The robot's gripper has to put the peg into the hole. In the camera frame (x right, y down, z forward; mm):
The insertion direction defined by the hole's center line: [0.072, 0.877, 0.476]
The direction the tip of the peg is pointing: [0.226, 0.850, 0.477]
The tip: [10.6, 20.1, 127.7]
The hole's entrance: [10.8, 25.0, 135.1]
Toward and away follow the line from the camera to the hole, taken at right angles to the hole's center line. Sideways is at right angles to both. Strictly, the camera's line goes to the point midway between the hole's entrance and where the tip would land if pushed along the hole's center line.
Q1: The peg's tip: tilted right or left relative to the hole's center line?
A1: Right
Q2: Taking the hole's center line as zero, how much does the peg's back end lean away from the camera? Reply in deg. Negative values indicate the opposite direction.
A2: -1
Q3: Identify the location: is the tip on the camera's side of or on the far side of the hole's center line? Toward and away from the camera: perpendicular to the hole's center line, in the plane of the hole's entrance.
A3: Camera's side
